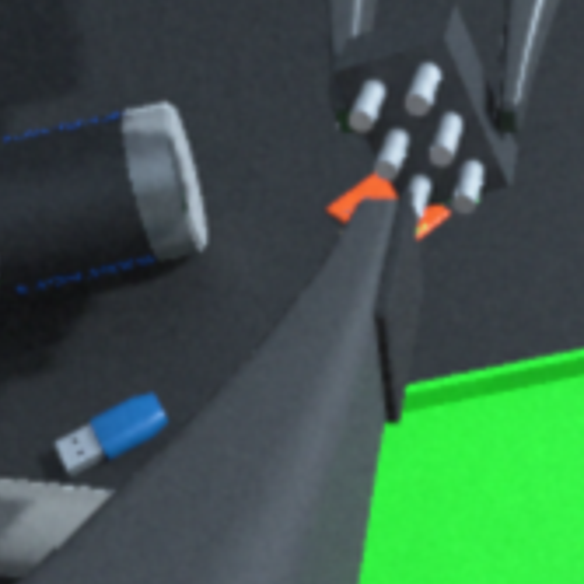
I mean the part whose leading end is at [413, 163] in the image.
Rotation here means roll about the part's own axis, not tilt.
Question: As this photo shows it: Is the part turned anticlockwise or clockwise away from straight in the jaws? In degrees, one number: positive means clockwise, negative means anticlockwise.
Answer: -18.4
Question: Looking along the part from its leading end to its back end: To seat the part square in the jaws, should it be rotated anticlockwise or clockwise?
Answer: Clockwise
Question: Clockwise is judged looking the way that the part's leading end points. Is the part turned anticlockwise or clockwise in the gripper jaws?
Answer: Clockwise
